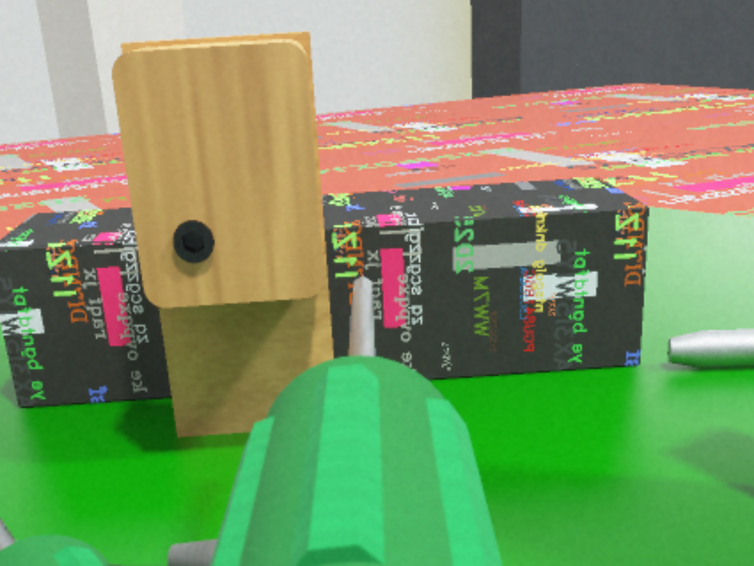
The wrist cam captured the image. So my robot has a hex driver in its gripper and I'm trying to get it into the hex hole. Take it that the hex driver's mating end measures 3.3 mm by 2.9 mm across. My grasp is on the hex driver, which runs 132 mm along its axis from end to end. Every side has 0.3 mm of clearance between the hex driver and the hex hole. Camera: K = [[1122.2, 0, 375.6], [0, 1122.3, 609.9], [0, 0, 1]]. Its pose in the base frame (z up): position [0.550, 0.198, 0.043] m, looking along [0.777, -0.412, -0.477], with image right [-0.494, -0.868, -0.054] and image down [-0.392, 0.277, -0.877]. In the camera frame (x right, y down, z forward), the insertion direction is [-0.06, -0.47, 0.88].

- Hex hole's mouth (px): [193, 242]
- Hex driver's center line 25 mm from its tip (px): [362, 321]
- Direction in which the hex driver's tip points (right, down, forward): [-0.01, -0.46, 0.89]
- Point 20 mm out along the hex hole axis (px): [182, 266]
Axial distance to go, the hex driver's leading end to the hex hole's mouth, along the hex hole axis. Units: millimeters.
Unclear when looking along the axis: about 0 to 20 mm. A look from the side would help.
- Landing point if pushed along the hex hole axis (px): [358, 266]
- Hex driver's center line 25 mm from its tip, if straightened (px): [371, 325]
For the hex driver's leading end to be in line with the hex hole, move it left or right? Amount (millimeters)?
28.1 mm left
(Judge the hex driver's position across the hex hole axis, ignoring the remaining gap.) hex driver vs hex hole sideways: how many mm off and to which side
28.1 mm, right
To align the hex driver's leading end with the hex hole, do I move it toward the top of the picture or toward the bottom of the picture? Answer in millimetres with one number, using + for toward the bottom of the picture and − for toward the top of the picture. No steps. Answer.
-4.3
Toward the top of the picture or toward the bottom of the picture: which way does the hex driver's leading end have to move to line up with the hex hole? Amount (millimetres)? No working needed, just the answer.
4.3 mm up
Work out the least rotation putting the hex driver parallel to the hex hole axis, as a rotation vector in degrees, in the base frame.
[-1, -1, 3]
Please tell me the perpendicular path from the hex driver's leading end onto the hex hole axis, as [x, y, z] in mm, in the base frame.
[12.2, 25.0, 5.8]
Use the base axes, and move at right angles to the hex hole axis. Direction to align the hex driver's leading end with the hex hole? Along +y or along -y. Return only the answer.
+y
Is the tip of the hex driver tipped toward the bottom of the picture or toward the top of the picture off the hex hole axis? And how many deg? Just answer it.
1° down
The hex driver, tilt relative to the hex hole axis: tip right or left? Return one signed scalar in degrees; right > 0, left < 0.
3
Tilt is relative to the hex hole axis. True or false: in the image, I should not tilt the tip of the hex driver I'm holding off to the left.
False
